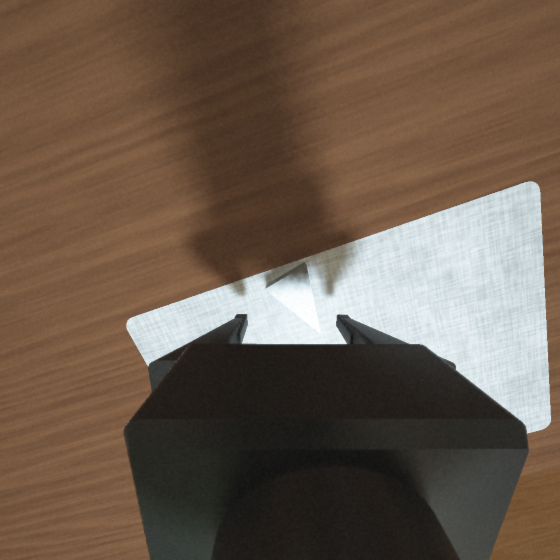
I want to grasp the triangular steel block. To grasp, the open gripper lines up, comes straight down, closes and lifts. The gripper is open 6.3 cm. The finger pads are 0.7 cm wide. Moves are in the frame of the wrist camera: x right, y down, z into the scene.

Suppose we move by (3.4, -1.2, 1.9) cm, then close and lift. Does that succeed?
No

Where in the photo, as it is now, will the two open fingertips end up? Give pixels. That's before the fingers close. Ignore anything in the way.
(293, 300) and (371, 301)

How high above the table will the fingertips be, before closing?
0.6 cm
